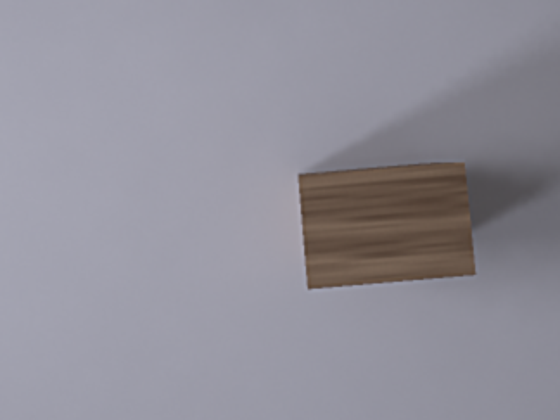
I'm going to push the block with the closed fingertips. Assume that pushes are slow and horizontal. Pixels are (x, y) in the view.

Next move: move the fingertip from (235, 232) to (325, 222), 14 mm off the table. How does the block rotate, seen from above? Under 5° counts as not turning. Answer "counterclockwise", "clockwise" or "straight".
straight
